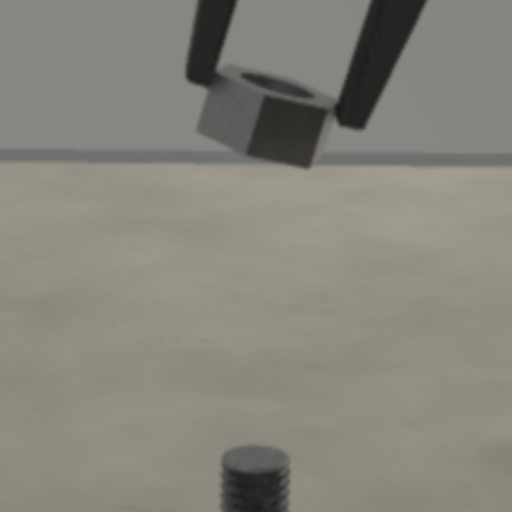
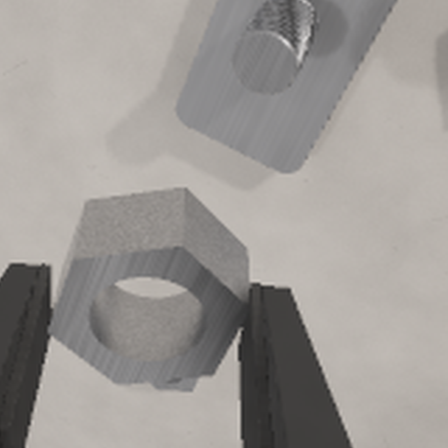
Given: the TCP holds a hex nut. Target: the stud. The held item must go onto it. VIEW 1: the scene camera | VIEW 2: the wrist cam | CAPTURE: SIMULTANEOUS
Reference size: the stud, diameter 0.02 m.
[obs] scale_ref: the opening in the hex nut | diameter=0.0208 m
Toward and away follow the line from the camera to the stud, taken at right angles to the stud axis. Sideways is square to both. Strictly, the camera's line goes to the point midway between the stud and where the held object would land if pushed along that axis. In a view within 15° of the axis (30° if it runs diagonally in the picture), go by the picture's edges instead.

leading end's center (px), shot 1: (258, 146)
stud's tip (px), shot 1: (255, 456)
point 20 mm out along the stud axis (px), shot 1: (256, 389)
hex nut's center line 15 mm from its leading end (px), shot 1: (275, 93)
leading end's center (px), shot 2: (153, 258)
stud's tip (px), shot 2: (263, 64)
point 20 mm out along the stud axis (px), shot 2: (246, 96)
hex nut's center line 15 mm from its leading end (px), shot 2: (148, 313)
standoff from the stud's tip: 89.4 mm
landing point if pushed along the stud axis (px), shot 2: (261, 67)
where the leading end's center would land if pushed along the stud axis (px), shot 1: (253, 457)
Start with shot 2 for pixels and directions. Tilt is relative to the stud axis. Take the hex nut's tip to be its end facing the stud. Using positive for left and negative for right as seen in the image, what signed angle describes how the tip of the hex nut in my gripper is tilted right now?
15°
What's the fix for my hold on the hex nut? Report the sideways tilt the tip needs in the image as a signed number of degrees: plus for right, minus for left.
15°
